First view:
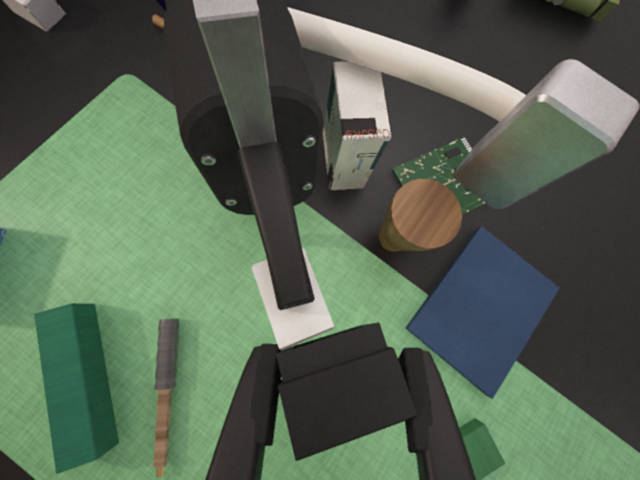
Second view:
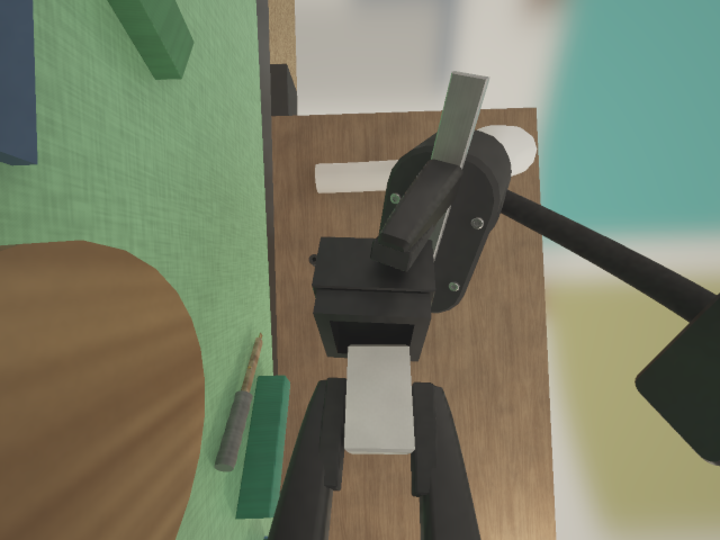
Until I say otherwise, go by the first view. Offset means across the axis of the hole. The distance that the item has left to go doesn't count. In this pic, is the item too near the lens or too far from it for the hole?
Too near
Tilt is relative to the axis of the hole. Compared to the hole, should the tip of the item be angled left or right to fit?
Left.
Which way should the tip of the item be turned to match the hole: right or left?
Left
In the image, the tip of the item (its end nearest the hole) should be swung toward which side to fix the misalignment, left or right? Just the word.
left
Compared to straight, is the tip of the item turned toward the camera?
No
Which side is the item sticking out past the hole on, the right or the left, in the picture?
left
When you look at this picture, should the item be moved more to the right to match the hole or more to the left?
right
